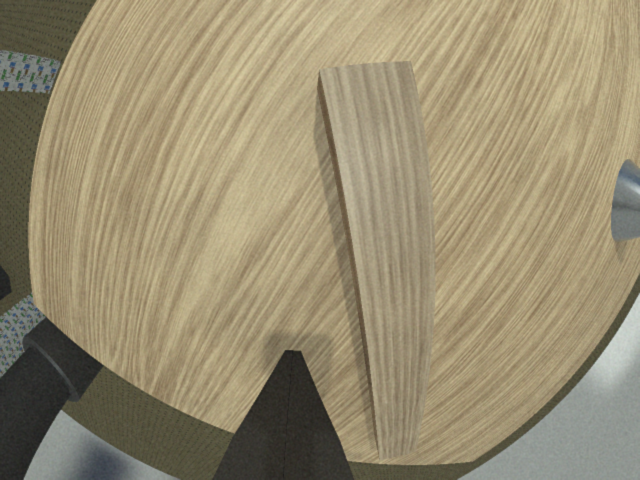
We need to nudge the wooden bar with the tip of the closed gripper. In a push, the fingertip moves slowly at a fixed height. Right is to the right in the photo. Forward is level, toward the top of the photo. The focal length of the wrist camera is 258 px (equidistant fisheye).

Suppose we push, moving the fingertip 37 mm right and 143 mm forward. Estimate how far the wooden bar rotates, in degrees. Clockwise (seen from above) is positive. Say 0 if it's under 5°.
10

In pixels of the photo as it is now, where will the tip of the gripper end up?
(375, 62)

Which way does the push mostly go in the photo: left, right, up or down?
up

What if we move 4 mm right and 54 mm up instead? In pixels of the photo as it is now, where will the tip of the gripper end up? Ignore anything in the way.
(297, 446)

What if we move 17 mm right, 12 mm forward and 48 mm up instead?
(332, 420)
